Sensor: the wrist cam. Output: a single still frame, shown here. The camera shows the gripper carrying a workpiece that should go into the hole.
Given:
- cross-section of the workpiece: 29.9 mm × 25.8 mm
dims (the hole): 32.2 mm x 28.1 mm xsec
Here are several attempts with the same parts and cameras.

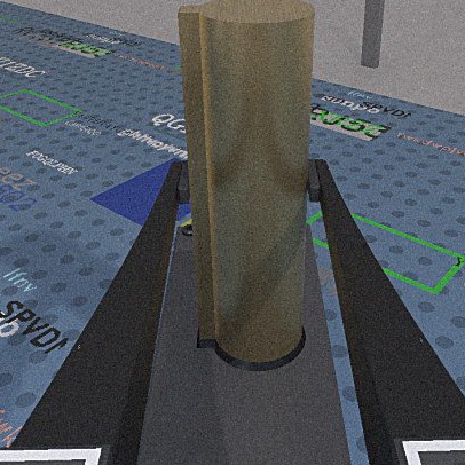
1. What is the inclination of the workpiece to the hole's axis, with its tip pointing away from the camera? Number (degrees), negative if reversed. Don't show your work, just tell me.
0

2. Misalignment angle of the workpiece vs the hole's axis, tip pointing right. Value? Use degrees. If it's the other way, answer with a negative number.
0
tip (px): (258, 329)
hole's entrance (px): (258, 335)
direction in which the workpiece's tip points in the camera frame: [0.00, 0.87, 0.49]

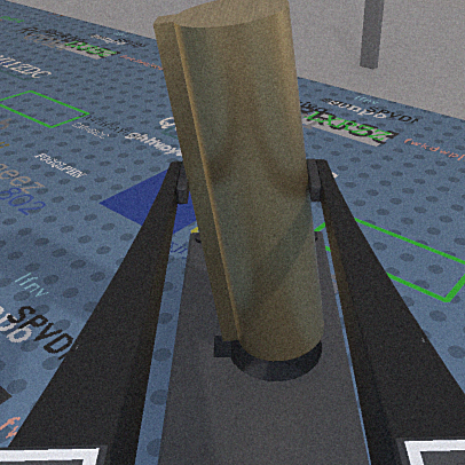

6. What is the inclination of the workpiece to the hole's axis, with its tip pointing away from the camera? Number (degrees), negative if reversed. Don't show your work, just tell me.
0

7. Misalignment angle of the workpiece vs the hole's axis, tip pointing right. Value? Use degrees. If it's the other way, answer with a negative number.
8
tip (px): (280, 328)
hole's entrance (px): (275, 345)
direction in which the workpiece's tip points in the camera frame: [0.13, 0.86, 0.49]

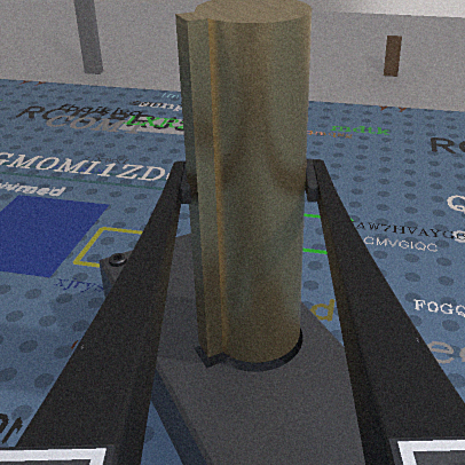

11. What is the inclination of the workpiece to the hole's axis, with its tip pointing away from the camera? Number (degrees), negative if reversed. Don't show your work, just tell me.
0

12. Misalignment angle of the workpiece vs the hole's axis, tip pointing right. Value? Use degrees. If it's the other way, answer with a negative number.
0
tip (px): (256, 330)
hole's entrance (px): (255, 336)
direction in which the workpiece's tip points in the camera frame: [0.00, 0.87, 0.49]
